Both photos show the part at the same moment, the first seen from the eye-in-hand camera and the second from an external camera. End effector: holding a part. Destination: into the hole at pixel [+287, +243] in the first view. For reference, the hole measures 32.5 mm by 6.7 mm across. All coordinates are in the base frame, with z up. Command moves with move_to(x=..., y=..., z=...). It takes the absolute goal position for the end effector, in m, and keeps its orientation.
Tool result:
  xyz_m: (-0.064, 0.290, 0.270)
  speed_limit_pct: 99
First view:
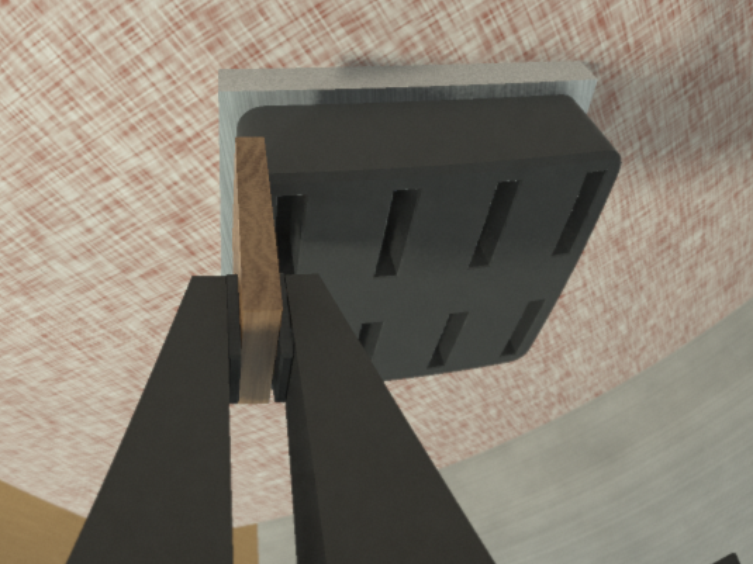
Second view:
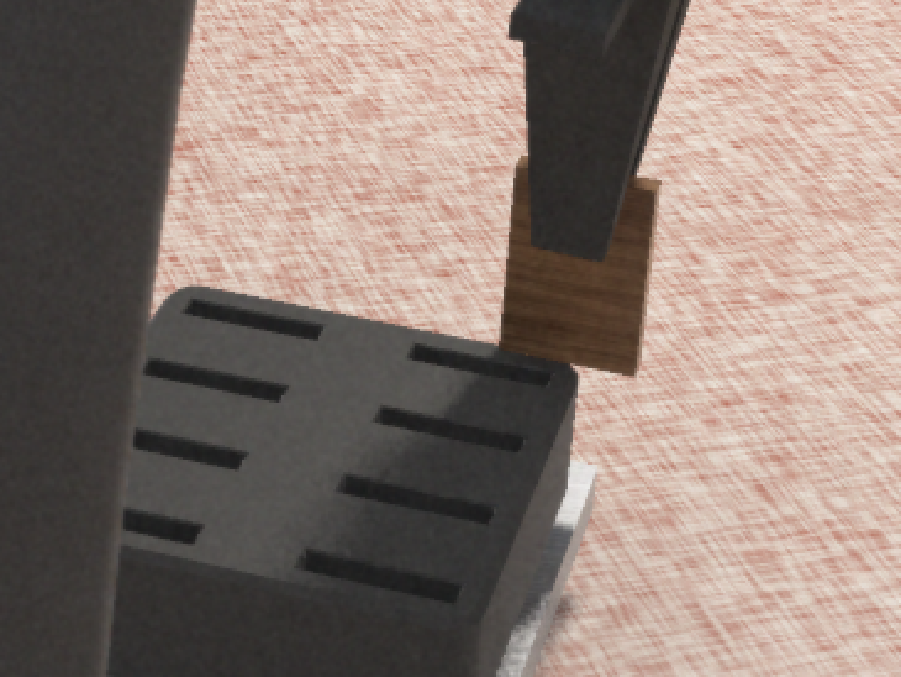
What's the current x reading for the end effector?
-0.064 m
